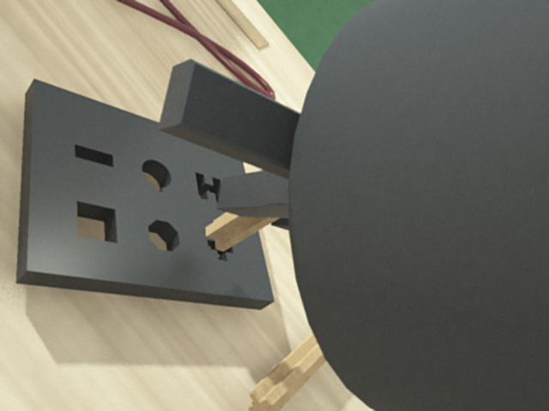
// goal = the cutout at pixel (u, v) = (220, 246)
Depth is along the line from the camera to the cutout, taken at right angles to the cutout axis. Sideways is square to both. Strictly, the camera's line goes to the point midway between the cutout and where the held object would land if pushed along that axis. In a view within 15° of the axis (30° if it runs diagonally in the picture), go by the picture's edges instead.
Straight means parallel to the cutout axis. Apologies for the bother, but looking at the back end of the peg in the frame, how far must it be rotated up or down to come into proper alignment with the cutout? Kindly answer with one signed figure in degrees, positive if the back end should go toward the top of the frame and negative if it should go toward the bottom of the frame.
+5.8°
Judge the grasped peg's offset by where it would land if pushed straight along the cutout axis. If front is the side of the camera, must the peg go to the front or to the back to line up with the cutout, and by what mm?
To the back, 7.8 mm.
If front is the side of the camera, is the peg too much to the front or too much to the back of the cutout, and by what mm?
Too much to the front, 7.8 mm.
